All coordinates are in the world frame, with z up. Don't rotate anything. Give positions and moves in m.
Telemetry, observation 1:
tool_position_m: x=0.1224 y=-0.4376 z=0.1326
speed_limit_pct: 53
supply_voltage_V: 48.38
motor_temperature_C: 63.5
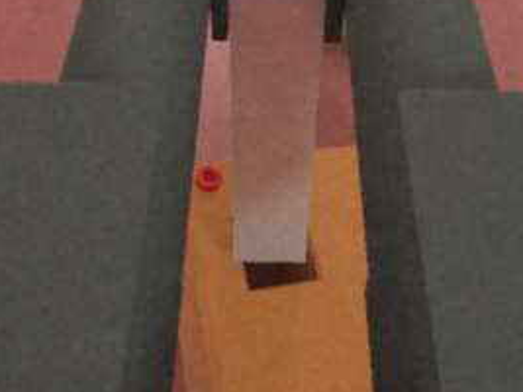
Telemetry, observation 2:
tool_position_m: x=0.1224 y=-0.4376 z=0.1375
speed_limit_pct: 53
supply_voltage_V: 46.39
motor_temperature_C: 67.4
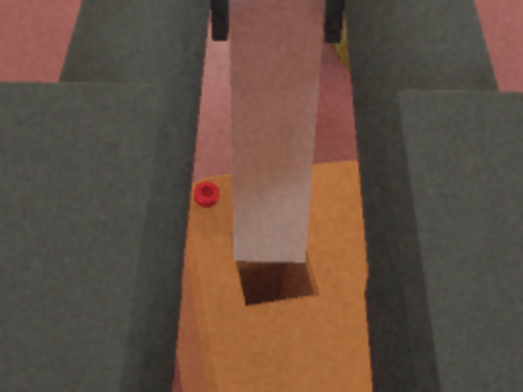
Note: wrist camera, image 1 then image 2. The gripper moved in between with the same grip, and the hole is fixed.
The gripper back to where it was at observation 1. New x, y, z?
x=0.1224 y=-0.4376 z=0.1326
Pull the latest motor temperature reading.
67.4 C
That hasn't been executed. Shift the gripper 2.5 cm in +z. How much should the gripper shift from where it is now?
x=0.0000 y=0.0000 z=0.0250
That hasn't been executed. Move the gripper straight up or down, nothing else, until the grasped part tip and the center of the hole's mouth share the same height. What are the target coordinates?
x=0.1224 y=-0.4376 z=0.1287
